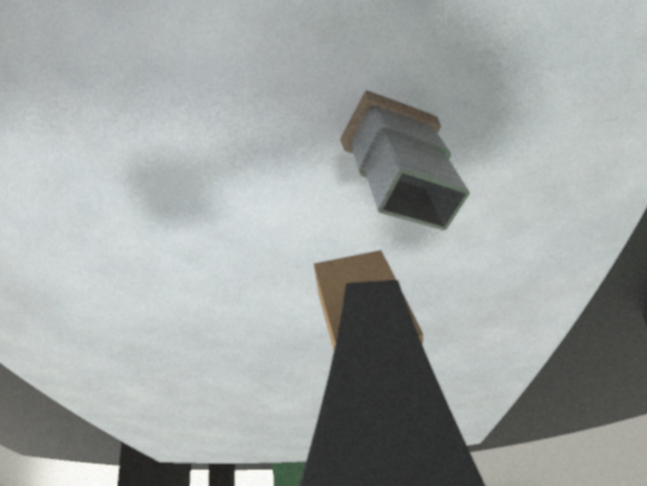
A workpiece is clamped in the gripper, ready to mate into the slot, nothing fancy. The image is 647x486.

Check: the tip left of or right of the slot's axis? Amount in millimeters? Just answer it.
31 mm left

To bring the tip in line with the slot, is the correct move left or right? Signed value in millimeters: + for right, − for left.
31

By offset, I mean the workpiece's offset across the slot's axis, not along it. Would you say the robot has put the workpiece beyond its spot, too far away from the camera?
Yes

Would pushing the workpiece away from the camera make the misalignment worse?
Yes

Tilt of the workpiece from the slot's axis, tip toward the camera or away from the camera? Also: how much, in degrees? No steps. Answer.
5 degrees away

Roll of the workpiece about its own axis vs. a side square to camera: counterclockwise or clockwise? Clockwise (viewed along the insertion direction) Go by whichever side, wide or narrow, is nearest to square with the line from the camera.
clockwise

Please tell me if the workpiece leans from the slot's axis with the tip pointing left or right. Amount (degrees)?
6 degrees left

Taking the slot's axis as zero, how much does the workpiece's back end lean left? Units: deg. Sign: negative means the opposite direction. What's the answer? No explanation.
-6

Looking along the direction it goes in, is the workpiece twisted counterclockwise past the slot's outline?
Yes.

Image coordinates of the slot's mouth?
(424, 201)

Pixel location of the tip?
(349, 272)

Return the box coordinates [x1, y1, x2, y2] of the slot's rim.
[382, 172, 466, 227]

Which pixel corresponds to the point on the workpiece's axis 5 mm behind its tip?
(352, 281)

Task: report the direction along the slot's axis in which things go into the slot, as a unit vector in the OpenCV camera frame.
[-0.12, -0.69, 0.71]

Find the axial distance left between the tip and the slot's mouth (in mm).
3

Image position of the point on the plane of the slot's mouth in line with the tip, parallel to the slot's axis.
(348, 267)
